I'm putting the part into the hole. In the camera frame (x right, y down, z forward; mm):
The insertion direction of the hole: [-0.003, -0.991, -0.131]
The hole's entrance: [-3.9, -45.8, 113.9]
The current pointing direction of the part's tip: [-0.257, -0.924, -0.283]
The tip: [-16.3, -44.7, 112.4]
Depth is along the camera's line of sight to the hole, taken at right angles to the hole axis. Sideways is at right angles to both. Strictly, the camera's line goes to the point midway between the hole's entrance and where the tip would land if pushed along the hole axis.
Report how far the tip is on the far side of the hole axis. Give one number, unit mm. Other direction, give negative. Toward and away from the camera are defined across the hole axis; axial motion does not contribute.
-0.6
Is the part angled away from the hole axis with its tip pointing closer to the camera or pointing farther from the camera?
closer
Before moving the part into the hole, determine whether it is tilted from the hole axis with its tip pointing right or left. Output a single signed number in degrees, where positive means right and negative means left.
-15.5
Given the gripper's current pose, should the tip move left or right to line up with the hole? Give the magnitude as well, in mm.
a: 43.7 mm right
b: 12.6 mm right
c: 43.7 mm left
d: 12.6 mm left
b
